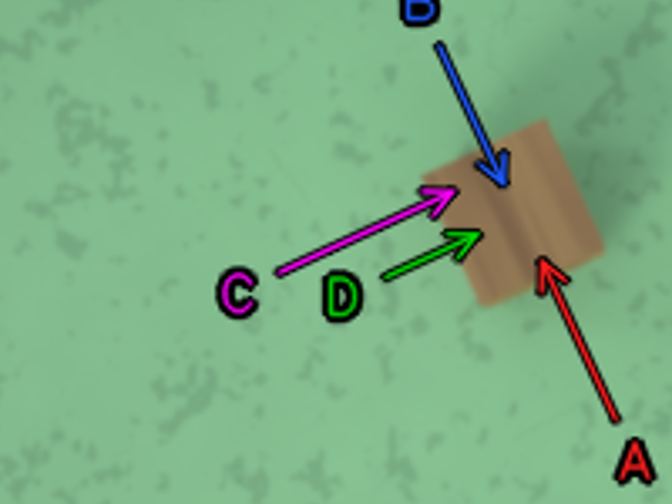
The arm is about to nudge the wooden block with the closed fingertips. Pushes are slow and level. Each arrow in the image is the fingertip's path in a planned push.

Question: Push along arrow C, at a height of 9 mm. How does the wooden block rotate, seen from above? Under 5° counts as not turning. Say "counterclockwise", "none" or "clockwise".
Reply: clockwise
